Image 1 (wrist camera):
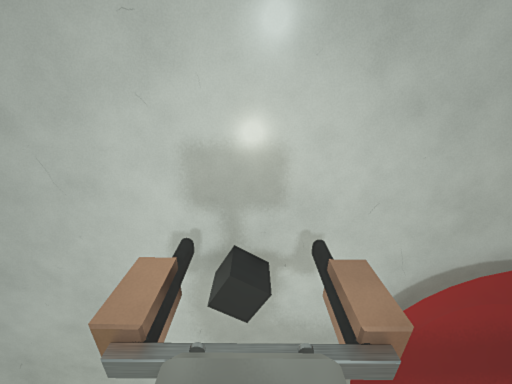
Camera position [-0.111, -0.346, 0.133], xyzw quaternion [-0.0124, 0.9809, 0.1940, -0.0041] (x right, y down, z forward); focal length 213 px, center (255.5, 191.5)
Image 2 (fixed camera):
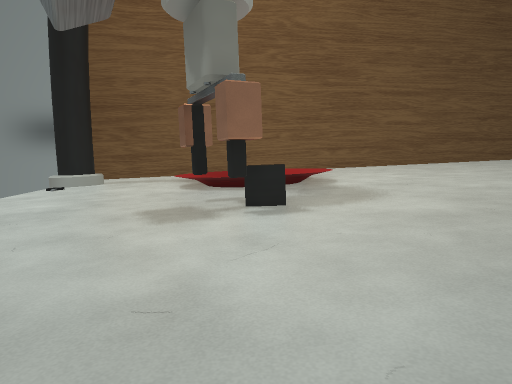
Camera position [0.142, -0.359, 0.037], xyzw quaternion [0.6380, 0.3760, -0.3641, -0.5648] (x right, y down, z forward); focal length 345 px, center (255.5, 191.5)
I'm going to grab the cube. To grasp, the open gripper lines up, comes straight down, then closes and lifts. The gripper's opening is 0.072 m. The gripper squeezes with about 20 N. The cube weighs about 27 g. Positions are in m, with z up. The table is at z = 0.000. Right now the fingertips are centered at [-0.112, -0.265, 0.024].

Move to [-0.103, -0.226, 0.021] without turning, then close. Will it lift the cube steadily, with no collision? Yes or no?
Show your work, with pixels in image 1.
Open fingertips: [189, 288] and [291, 289]
Their height above the table: 0.021 m
Way in: clear.
The fingers overlap it by 0.010 m from their tips.
Width at the pads: 0.040 m
Once gripped, the pads press on it about 20° from head-on.
Weight: about 27 g
Center of mass: [240, 282], 0.001 m horizontally from the middle of where it's gripped
The pads can hold that.
Answer: Yes

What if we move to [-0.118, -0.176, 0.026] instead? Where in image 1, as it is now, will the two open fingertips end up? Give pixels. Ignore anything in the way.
[211, 343] and [305, 343]

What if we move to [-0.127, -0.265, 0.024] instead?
[219, 246] and [335, 247]

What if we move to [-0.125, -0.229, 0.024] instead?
[218, 290] and [323, 291]

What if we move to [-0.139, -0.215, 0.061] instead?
[235, 362] and [365, 363]
